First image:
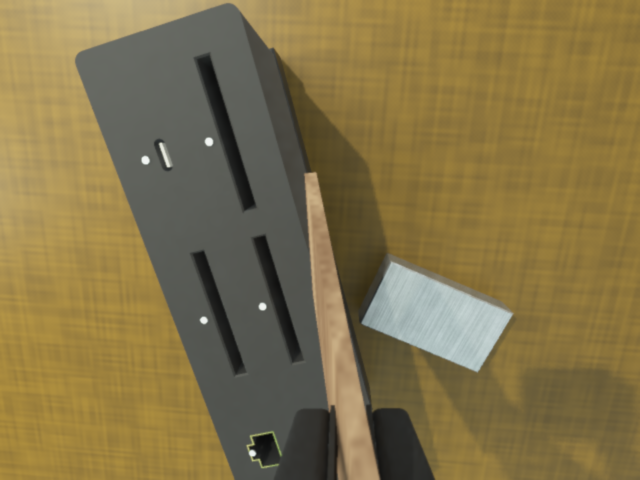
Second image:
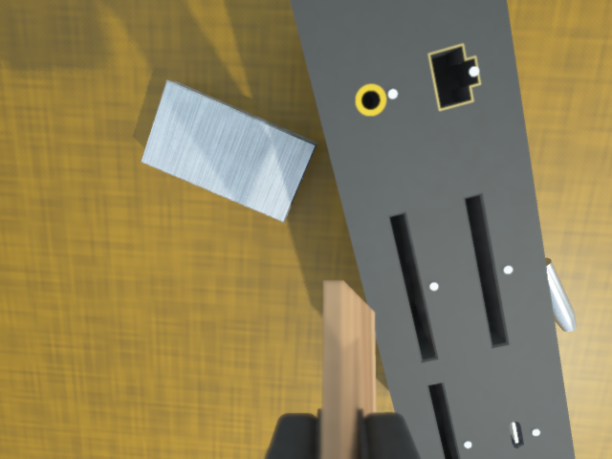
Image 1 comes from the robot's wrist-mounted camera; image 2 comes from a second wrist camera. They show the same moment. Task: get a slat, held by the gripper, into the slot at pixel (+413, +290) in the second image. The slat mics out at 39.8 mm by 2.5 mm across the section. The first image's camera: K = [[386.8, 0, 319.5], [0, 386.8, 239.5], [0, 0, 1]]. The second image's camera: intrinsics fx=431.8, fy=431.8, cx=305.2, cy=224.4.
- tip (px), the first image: (314, 240)
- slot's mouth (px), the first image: (279, 302)
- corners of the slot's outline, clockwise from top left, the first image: (252, 238), (265, 235), (304, 361), (292, 363)
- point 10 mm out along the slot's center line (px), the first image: (273, 317)
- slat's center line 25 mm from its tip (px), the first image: (327, 324)
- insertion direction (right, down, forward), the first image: [0.05, -0.24, 0.97]
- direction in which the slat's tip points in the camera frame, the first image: [-0.12, -0.67, 0.73]
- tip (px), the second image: (371, 395)
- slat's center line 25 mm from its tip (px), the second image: (361, 410)
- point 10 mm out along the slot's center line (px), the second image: (421, 306)
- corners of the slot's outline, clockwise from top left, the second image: (389, 217), (404, 213), (436, 358), (422, 360)
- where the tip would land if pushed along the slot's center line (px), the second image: (366, 365)
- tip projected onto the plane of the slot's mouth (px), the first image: (317, 229)
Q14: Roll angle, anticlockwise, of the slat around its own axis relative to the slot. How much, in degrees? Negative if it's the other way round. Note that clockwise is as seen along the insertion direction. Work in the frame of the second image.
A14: -12
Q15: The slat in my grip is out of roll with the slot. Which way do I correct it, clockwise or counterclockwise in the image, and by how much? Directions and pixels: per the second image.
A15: Counterclockwise, by 12°.
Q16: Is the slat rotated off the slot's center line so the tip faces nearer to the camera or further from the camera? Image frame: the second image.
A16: further
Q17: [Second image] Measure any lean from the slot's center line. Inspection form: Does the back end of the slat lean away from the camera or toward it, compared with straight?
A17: The back end leans 30° toward the camera.
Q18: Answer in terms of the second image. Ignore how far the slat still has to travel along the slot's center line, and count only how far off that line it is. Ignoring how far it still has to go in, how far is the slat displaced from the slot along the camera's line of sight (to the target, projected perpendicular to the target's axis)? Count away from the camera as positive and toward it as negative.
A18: +18.0 mm
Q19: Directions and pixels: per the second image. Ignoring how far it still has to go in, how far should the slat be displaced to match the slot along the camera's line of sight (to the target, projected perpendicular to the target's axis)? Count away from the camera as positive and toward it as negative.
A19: -18.0 mm
